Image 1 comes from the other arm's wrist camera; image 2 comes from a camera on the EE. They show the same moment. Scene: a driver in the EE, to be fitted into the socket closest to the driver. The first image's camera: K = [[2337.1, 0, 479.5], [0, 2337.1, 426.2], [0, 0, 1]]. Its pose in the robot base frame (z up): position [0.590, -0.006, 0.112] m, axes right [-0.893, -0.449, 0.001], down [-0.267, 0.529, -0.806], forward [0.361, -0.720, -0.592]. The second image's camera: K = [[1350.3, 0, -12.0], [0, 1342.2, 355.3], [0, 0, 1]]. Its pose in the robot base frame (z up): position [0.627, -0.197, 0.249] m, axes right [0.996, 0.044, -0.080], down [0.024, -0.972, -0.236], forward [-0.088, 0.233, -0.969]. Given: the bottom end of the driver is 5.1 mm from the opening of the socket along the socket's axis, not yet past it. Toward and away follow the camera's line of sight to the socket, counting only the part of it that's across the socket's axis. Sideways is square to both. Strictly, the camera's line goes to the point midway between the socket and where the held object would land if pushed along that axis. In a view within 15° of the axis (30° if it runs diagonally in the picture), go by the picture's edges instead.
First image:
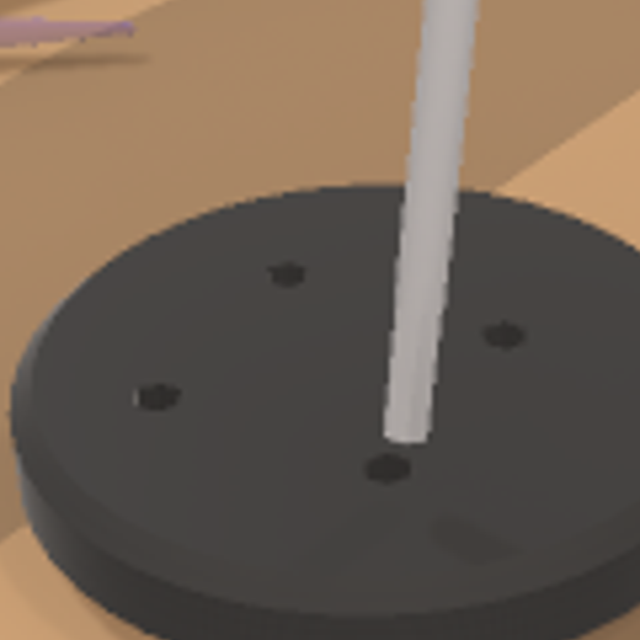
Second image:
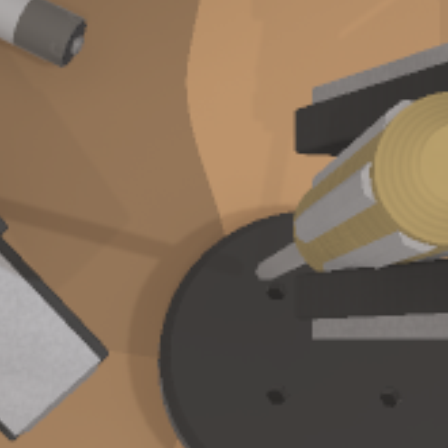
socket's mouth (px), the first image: (387, 467)
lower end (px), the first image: (404, 436)
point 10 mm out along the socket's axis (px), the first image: (384, 355)
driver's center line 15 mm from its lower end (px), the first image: (426, 238)
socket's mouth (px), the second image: (276, 290)
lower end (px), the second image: (265, 271)
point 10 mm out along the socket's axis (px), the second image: (283, 274)
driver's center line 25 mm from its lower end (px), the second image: (282, 262)
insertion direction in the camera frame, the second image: [0.08, 0.24, 0.97]
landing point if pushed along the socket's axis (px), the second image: (261, 279)
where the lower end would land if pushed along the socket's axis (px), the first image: (406, 492)
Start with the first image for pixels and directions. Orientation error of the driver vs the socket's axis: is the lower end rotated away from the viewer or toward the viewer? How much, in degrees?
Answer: toward, 12 degrees
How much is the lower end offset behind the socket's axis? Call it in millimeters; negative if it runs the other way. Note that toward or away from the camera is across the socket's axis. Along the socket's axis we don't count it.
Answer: -3.1
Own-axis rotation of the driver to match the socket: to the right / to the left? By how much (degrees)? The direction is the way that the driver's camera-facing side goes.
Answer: Can't tell exactly from this view: somewhere between 12 degrees left and 22 degrees right. A closer look or another angle would help.
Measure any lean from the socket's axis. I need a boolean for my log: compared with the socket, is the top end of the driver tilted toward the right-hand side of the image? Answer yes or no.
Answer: yes
